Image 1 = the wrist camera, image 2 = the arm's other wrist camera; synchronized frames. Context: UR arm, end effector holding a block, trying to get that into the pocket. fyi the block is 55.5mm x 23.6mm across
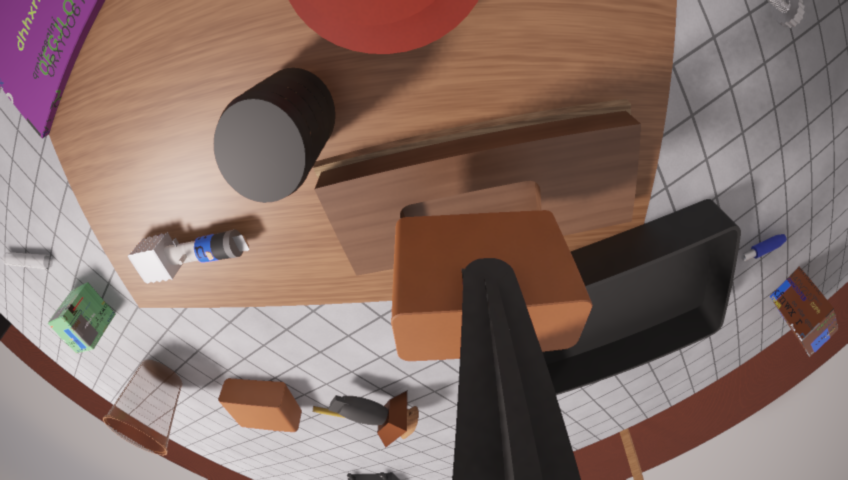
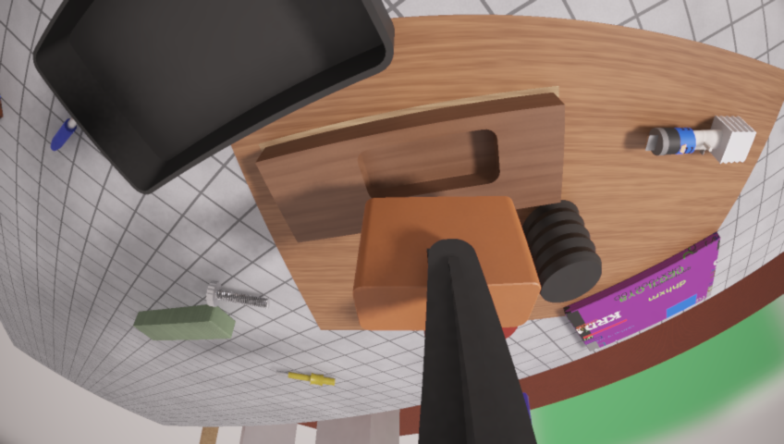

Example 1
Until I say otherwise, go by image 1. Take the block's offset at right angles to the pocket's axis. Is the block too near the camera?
Yes
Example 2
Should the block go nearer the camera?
No
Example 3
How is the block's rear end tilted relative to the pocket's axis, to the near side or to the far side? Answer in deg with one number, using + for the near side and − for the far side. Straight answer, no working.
0
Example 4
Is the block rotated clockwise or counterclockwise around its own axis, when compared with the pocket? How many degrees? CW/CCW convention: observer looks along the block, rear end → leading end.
10° clockwise
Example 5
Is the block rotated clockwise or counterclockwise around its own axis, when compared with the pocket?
clockwise
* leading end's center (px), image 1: (475,239)
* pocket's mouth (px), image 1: (473,218)
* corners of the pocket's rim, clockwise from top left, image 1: (396,207), (539,178), (542,229), (413,255)
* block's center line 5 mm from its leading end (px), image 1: (477,248)
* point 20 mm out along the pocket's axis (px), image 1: (479,250)
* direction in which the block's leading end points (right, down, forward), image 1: [-0.02, -0.65, 0.76]
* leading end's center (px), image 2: (439,220)
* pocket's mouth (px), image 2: (430,166)
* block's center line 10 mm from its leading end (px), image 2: (440,238)
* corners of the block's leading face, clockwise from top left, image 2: (364,197), (513,195), (504,241), (370,243)
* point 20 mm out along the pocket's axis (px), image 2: (433,195)
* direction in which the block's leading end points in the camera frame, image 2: [0.04, -0.66, 0.75]
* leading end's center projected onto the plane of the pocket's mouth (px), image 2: (435,184)
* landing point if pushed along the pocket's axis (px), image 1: (468,201)
